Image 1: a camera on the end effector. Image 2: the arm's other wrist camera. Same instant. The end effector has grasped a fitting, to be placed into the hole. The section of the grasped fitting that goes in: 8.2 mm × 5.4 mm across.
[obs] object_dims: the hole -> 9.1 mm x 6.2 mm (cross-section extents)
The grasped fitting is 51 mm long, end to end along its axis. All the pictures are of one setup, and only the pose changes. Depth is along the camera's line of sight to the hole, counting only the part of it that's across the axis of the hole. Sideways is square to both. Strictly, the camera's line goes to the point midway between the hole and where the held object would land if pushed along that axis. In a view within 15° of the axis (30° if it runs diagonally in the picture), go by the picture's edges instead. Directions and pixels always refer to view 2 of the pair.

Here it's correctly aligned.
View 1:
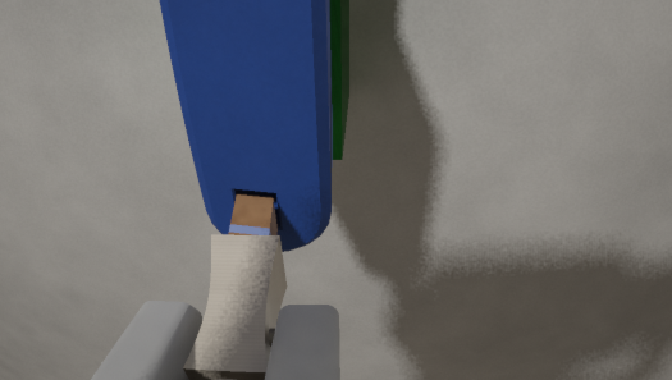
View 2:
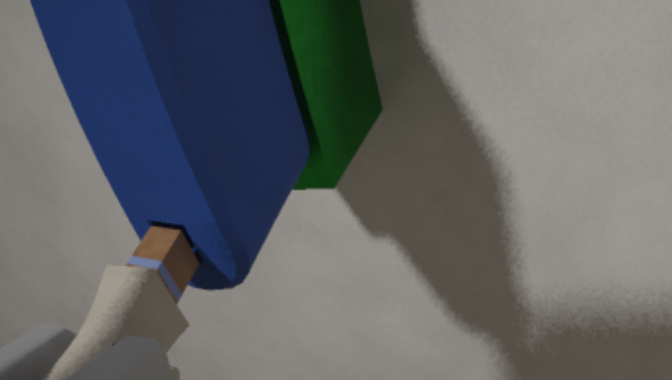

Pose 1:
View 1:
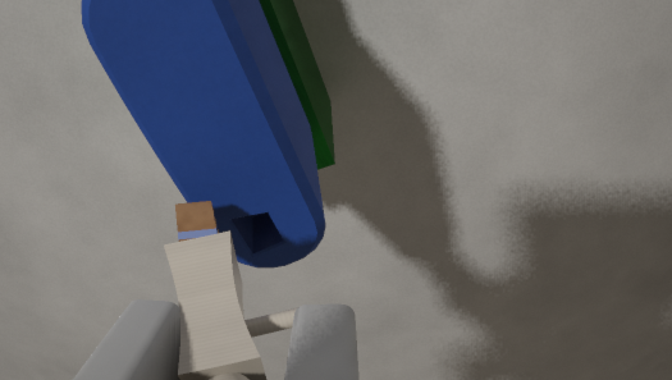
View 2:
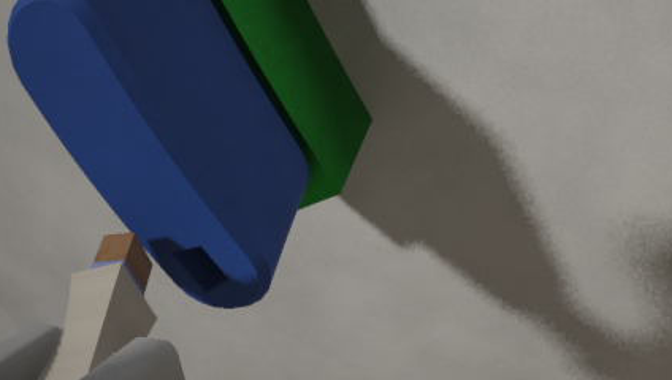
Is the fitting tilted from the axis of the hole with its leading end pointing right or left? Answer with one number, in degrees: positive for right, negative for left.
-8
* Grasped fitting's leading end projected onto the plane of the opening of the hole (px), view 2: (138, 236)
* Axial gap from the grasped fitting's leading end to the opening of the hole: 3.4 mm

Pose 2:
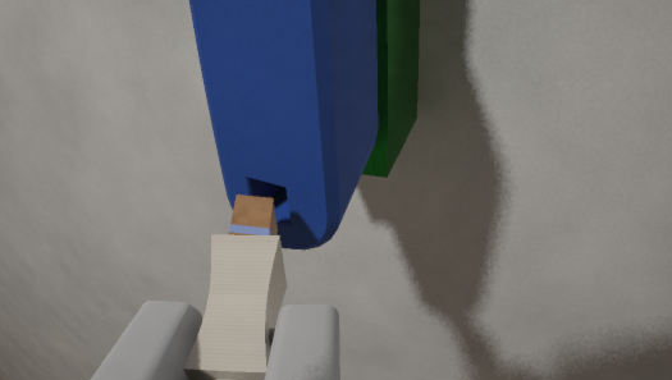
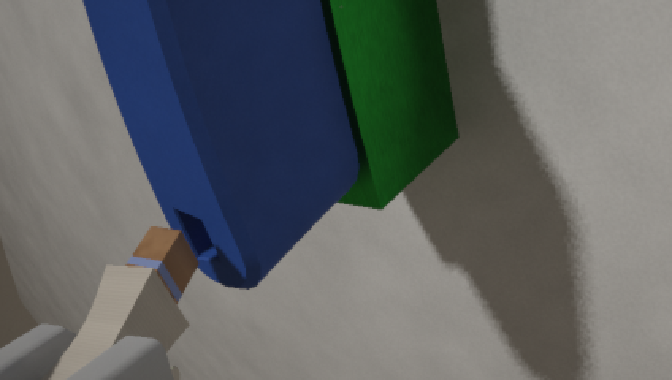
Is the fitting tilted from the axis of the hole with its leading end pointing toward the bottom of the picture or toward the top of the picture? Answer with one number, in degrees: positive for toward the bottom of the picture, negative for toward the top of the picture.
-13
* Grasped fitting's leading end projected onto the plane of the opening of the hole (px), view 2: (194, 230)
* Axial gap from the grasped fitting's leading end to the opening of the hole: 3.9 mm

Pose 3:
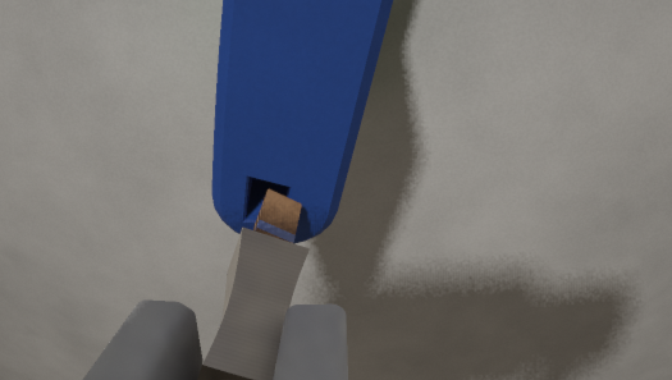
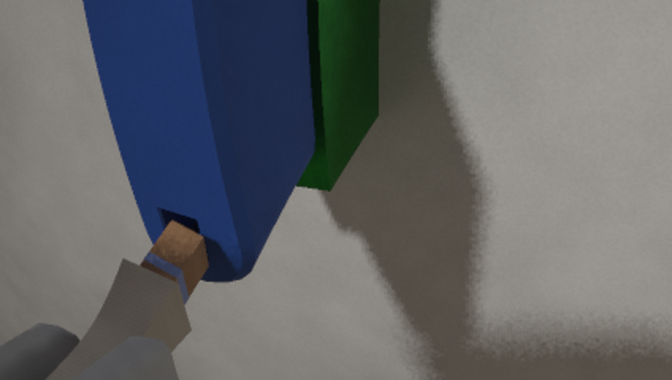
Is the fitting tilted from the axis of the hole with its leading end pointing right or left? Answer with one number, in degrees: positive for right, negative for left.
+3
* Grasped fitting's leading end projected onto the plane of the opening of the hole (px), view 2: (194, 238)
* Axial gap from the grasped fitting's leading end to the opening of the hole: 1.2 mm

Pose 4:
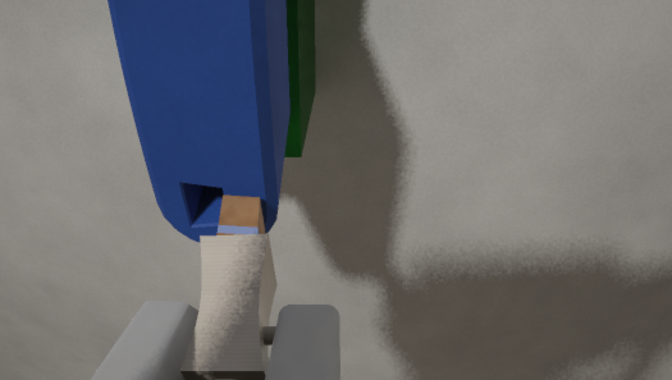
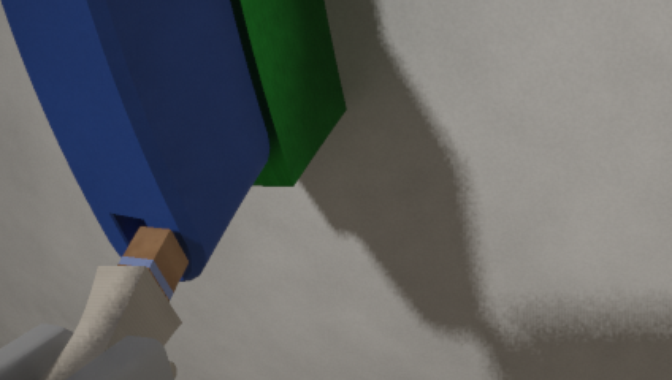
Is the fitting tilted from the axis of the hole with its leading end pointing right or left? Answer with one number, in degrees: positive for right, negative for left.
-2
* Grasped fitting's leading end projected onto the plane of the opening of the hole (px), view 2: (168, 241)
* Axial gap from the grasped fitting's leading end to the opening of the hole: 0.8 mm

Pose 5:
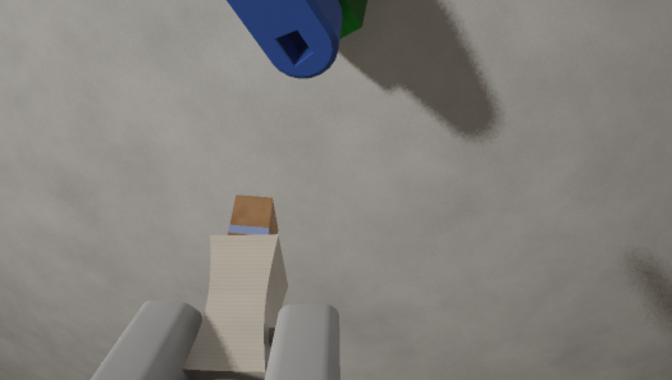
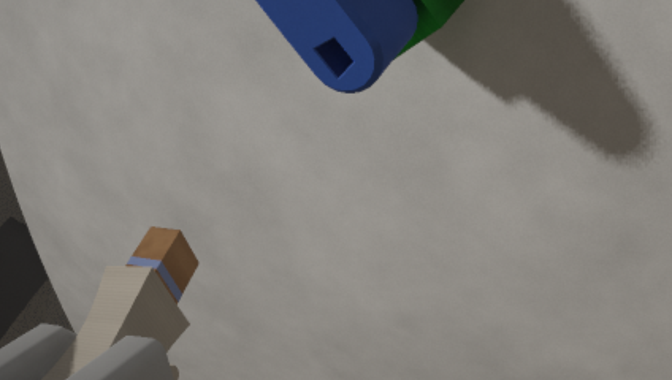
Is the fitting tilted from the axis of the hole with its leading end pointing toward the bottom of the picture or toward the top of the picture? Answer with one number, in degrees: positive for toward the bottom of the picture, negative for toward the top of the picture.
-5
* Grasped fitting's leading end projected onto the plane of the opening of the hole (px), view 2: (344, 52)
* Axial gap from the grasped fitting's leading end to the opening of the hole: 68.2 mm
